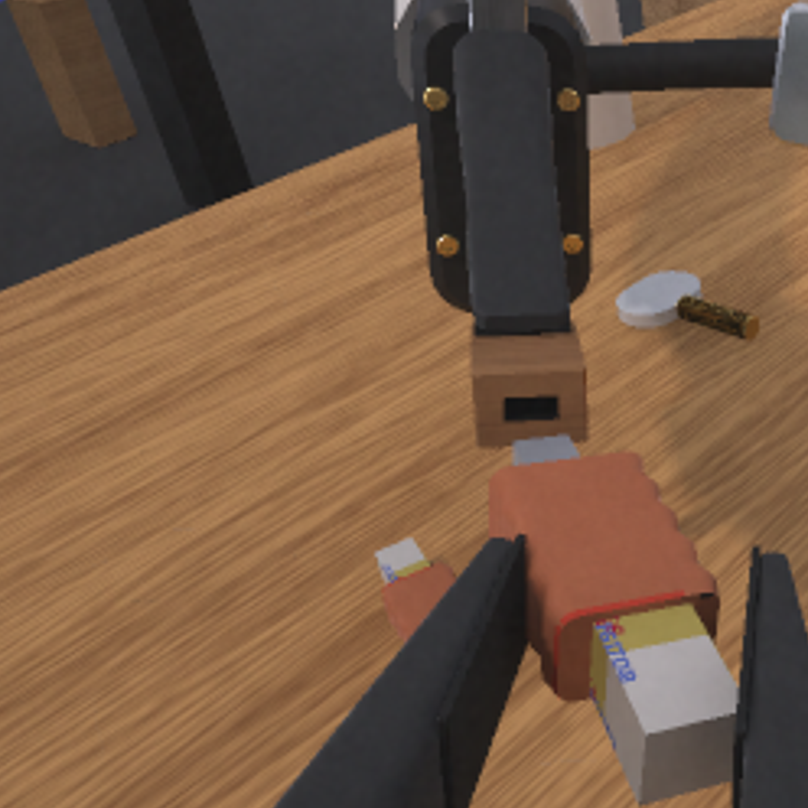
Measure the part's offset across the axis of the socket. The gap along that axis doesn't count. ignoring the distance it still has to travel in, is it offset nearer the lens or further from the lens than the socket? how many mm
further from the lens, 1.3 mm

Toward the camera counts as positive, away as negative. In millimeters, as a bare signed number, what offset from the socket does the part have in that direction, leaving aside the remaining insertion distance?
-1.3

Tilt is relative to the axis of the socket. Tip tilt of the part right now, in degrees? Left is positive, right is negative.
+11.0°

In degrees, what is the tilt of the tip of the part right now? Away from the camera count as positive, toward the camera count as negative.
-10.6°

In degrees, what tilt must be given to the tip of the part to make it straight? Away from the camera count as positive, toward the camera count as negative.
+10.6°
